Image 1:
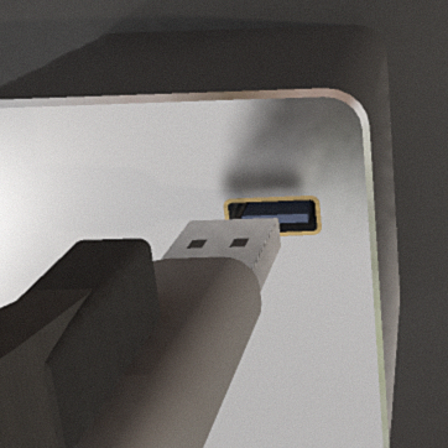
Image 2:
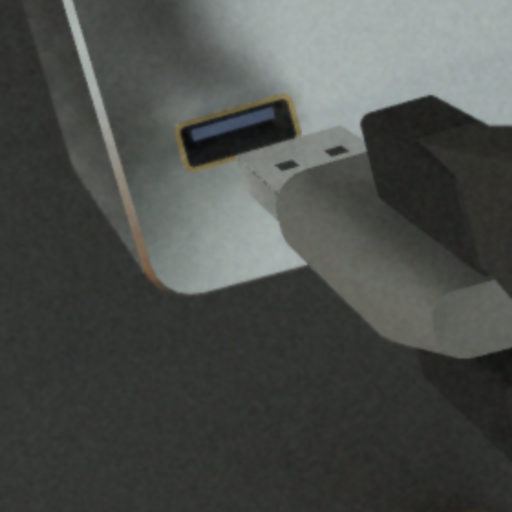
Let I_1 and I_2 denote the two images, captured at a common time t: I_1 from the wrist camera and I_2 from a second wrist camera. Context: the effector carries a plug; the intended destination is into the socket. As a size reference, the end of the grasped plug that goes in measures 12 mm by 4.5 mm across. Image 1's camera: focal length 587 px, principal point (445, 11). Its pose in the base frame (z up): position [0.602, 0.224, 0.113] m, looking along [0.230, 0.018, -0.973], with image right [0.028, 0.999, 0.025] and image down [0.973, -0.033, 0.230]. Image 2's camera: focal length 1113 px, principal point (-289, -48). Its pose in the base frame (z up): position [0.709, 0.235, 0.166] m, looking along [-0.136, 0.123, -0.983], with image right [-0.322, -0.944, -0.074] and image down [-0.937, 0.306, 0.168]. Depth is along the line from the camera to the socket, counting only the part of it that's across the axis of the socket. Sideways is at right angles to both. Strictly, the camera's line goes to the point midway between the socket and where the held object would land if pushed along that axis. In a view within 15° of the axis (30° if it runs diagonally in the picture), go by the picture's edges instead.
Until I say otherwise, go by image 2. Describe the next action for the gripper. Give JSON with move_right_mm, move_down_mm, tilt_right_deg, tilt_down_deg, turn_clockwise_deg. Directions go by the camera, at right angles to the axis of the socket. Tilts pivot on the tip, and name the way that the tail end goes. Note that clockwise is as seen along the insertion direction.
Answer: {"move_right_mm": -3.6, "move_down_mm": -0.6, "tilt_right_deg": -1, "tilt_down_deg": -1, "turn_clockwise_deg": 0}
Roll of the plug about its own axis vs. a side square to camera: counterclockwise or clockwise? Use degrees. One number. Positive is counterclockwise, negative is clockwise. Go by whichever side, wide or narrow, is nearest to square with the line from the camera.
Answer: -33
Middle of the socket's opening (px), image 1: (272, 216)
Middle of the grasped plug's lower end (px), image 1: (235, 233)
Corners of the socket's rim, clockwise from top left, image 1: (227, 202), (315, 199), (317, 230), (231, 234)
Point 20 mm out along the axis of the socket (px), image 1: (226, 317)
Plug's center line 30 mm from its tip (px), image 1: (114, 436)
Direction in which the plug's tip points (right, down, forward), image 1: [-0.01, -0.20, 0.98]
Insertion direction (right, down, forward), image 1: [-0.03, -0.23, 0.97]
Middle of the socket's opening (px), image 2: (237, 133)
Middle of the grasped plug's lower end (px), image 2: (292, 157)
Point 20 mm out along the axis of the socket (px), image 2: (315, 198)
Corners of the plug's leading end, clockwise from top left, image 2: (234, 154), (341, 123), (350, 160), (243, 190)
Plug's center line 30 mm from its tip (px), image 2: (453, 287)
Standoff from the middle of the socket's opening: 6.4 mm
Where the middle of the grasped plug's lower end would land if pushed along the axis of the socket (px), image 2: (268, 138)
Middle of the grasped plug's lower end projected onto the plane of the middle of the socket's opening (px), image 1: (249, 207)
